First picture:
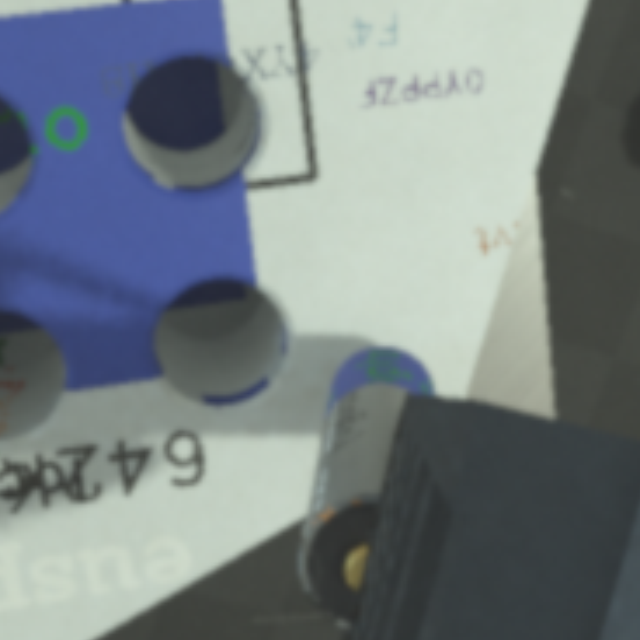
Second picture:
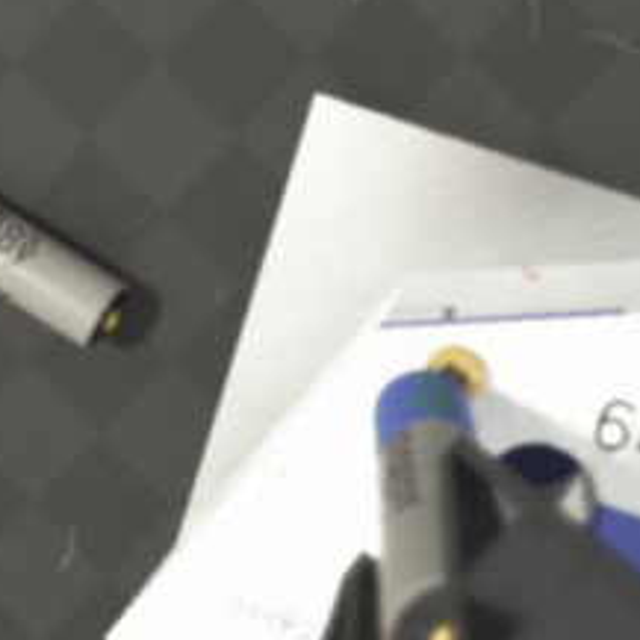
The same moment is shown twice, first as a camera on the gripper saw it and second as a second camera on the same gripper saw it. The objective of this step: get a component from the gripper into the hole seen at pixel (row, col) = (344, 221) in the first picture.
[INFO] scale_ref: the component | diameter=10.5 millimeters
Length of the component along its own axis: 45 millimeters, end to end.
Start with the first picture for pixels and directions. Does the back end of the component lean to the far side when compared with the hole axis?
No
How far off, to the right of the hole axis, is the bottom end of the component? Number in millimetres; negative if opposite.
12.9
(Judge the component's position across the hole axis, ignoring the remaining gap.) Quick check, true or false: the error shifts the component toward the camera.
False
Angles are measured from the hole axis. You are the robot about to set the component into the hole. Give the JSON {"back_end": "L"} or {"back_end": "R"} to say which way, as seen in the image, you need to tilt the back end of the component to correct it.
{"back_end": "R"}
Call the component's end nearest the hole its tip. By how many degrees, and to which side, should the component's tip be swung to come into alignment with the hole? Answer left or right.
9 degrees, left
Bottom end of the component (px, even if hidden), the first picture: (382, 396)
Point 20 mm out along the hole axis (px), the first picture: (236, 408)
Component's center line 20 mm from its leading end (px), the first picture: (378, 460)
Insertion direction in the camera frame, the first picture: [-0.18, -0.20, 0.96]
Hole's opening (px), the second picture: (536, 503)
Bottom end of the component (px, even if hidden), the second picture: (421, 414)
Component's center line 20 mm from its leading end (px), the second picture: (433, 497)
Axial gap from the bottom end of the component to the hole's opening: 4.1 mm
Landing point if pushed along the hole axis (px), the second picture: (424, 403)
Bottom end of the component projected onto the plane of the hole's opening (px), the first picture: (376, 384)
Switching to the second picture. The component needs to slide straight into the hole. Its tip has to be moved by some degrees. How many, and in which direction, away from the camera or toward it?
5 degrees, away from the camera.
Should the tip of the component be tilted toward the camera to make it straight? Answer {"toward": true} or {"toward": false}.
{"toward": false}
